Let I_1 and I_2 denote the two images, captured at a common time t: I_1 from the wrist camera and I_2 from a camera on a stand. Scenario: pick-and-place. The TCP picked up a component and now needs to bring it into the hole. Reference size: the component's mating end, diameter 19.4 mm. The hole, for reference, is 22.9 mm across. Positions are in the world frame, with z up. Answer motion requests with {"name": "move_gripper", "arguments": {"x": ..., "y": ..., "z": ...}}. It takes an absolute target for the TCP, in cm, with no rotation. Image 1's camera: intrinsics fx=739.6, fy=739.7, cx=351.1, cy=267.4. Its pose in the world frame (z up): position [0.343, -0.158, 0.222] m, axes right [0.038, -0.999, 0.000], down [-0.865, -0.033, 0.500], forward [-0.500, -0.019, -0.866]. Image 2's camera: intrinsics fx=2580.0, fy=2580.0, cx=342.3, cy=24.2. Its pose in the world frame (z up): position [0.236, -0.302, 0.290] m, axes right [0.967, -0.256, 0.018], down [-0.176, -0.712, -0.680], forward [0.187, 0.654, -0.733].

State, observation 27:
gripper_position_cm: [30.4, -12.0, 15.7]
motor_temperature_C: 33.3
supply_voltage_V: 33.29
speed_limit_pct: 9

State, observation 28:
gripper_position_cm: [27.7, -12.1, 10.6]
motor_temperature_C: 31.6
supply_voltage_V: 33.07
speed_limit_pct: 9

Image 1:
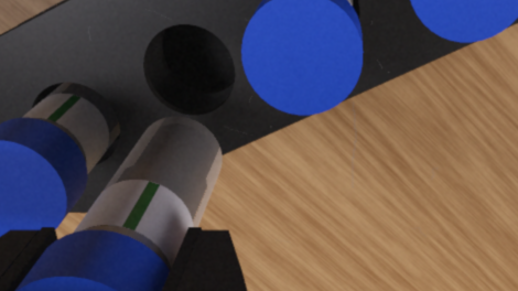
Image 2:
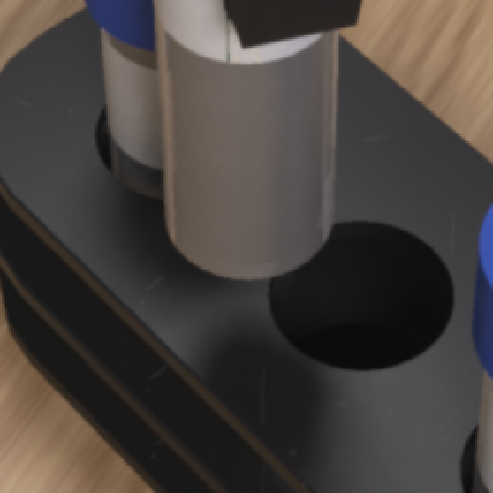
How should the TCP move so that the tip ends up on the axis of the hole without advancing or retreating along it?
{"name": "move_gripper", "arguments": {"x": 29.1, "y": -12.0, "z": 10.6}}
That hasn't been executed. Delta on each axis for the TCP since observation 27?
[-2.7, -0.1, -5.1]
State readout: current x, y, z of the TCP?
[27.7, -12.1, 10.6]
